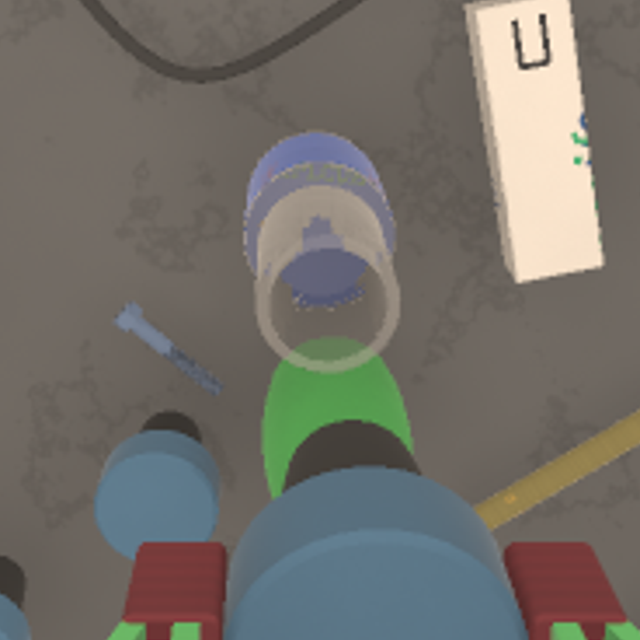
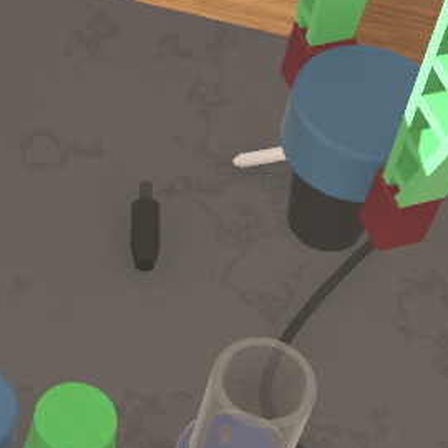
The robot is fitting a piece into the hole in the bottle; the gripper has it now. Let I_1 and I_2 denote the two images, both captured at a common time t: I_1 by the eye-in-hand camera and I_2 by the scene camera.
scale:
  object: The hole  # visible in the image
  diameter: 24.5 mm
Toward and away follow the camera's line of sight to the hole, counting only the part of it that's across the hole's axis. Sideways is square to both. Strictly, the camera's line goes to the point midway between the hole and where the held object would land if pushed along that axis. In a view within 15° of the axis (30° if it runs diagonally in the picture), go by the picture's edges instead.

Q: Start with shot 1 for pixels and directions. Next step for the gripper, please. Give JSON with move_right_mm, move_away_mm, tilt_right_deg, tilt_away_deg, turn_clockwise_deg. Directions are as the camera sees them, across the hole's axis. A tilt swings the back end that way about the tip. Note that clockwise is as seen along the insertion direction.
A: {"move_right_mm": -0.2, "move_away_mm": 0.2, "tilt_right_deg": 0, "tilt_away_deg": 0, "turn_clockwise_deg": 0}
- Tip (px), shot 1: (351, 479)
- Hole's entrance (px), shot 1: (328, 305)
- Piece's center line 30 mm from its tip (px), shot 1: (366, 597)
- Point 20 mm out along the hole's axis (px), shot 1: (332, 339)
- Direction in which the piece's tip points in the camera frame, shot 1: [-0.01, -0.29, 0.96]
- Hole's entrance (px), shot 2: (264, 381)
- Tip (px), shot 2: (325, 220)
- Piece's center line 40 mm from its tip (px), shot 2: (365, 112)
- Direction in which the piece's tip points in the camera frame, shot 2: [-0.04, 0.55, 0.83]
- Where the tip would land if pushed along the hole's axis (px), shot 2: (265, 381)
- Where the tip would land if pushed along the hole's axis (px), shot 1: (328, 304)
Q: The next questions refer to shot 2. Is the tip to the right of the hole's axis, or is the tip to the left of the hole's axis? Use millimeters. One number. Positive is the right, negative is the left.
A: 0
